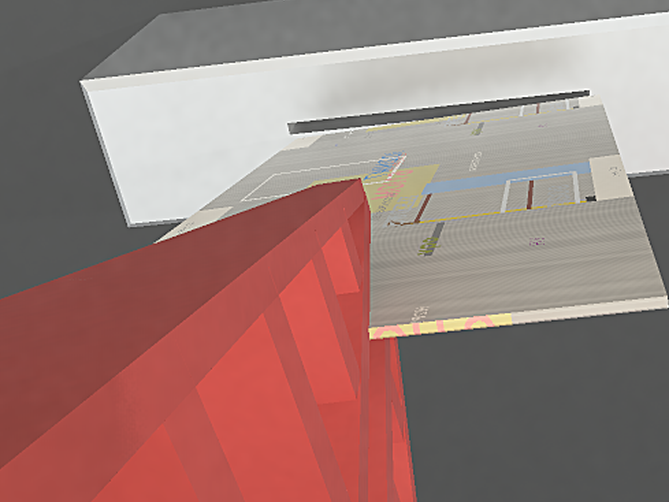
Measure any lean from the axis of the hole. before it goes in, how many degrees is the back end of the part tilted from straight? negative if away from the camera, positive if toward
+12°
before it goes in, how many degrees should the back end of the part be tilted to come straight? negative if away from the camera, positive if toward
-12°
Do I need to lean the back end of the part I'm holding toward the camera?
No.
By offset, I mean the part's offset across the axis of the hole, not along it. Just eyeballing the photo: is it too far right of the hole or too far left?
It's too far right.
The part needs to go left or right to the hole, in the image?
Left
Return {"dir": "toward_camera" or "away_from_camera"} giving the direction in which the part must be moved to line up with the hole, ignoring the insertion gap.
{"dir": "away_from_camera"}
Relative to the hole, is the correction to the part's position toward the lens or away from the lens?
Away from the lens
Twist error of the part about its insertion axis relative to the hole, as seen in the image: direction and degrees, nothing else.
counterclockwise 3°
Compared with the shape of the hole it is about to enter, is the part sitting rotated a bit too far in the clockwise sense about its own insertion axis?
No
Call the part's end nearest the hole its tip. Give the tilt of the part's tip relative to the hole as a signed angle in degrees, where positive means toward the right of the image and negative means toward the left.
+6°
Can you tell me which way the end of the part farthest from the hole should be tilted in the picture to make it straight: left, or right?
Right
